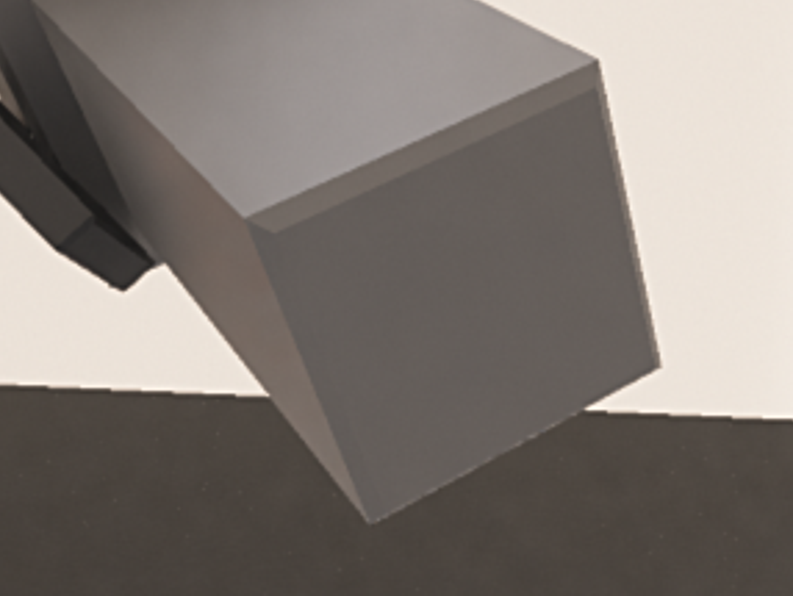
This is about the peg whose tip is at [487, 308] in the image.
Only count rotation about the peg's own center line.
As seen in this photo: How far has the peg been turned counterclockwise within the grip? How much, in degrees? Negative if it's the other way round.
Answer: -20
